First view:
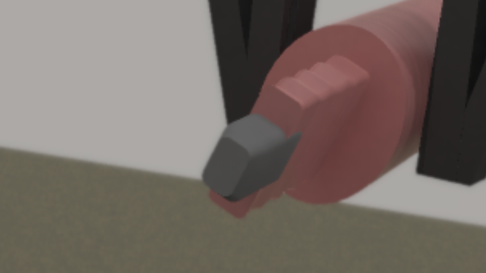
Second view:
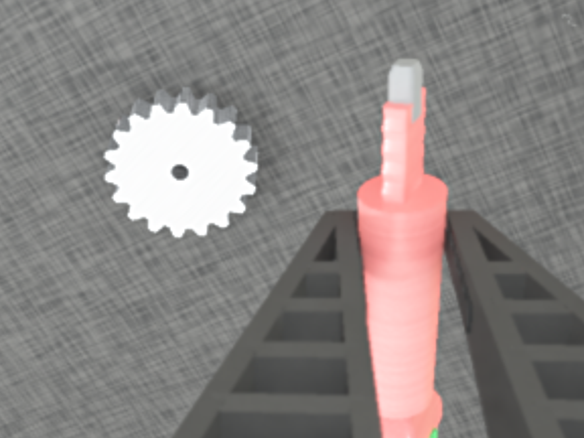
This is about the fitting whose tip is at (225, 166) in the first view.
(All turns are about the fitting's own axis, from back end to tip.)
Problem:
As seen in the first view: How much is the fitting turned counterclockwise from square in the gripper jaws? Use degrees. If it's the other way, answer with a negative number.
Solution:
-21
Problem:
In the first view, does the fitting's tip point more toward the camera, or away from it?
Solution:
toward
